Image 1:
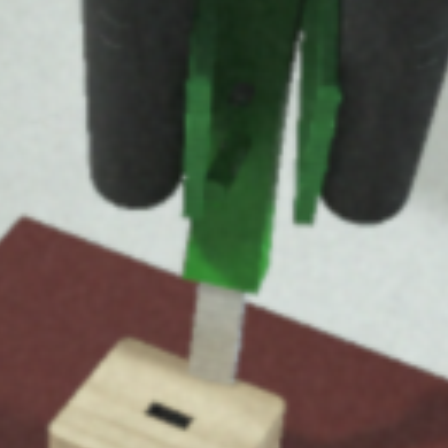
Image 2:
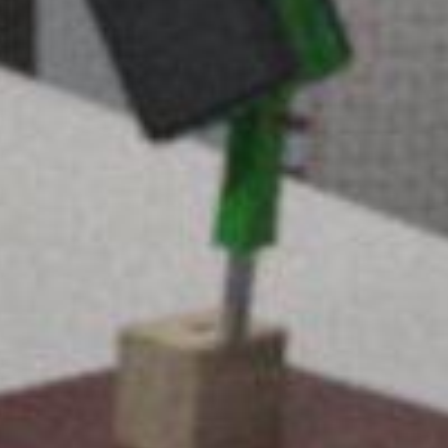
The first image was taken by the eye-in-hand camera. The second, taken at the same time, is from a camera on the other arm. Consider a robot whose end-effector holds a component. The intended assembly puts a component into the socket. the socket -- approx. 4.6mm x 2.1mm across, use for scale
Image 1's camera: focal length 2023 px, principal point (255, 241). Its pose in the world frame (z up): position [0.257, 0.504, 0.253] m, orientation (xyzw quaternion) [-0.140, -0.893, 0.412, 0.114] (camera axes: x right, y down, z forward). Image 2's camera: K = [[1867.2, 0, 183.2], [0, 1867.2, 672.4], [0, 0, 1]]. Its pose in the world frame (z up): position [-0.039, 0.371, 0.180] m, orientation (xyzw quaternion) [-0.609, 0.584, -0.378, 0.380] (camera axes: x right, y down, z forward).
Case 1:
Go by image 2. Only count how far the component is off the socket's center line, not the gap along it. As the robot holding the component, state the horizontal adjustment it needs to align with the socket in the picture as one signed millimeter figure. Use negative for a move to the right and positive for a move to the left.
+4 mm

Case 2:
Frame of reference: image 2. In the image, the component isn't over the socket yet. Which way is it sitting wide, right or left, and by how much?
Right, 4 mm

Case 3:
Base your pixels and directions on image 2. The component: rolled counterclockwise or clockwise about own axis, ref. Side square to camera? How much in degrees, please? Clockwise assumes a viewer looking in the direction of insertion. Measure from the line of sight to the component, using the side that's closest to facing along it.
Unclear from this view: probably between 83.0° clockwise and 20.0° clockwise. I'd look again from closer, or from another side.

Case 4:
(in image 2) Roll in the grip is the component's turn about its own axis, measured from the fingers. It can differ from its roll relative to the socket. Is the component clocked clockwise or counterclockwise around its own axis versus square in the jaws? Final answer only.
Clockwise

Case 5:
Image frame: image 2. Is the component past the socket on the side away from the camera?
No

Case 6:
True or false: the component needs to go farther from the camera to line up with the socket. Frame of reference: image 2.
True

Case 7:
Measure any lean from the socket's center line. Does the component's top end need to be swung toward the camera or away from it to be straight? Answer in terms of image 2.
The top end needs to be swung away from the camera.

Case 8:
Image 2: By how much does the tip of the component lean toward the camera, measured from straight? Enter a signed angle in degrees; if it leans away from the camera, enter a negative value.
-3.8°
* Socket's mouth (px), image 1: (169, 415)
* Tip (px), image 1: (211, 375)
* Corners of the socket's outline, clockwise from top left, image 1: (152, 400), (195, 417), (185, 431), (142, 413)
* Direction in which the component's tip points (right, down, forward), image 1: [-0.12, 0.83, 0.55]
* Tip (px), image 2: (232, 337)
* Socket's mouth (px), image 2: (202, 327)
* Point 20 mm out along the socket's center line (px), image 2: (206, 174)
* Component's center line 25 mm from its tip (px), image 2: (256, 144)
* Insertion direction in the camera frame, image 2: [-0.02, 0.91, 0.42]
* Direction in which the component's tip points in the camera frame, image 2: [-0.10, 0.87, 0.48]
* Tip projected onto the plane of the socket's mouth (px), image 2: (232, 339)
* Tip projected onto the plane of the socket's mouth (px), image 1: (211, 377)

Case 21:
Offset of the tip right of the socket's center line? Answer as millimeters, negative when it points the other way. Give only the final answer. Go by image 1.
4

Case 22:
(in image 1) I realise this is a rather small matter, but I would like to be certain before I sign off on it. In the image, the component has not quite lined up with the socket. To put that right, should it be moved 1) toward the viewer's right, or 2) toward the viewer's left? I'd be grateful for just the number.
2
